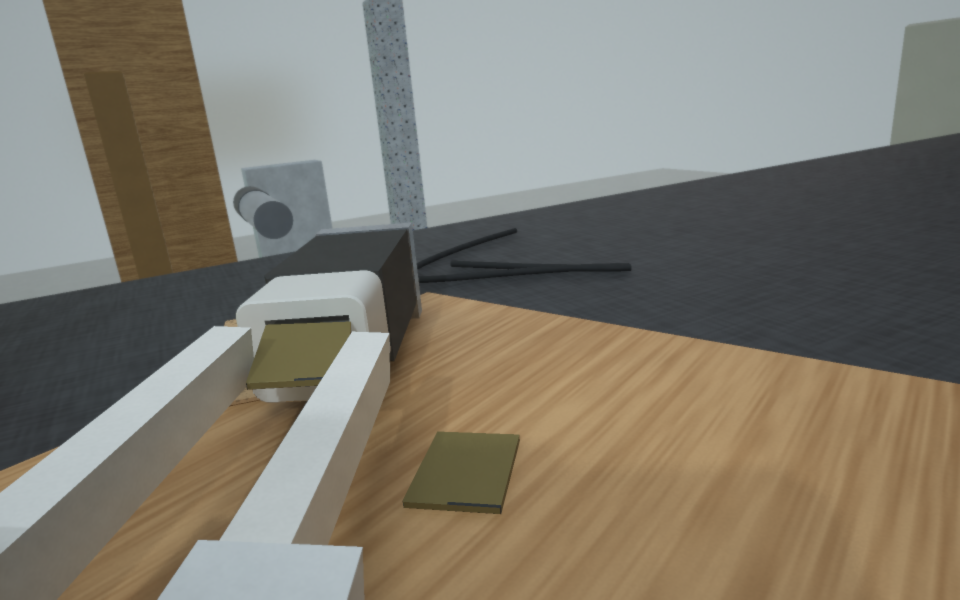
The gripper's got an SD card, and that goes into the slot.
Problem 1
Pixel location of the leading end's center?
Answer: (309, 326)

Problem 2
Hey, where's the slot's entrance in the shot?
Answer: (307, 323)

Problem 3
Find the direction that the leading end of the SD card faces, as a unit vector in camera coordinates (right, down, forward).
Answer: [-0.17, -0.40, 0.90]

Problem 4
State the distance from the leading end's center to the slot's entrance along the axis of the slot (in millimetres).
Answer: 3

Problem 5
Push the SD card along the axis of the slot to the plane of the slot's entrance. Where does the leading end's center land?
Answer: (311, 323)

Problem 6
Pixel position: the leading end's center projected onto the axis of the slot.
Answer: (304, 326)

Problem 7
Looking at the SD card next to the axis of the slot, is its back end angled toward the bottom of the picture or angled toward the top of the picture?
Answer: Down

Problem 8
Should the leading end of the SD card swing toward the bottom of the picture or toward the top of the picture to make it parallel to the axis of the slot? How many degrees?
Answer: 5° down

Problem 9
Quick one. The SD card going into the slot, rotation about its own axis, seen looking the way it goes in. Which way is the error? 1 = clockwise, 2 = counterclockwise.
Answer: 1

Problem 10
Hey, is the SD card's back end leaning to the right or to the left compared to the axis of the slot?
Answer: Right

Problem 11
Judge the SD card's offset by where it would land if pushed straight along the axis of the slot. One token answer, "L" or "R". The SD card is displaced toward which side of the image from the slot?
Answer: R

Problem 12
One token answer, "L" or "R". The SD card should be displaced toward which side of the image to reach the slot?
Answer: L
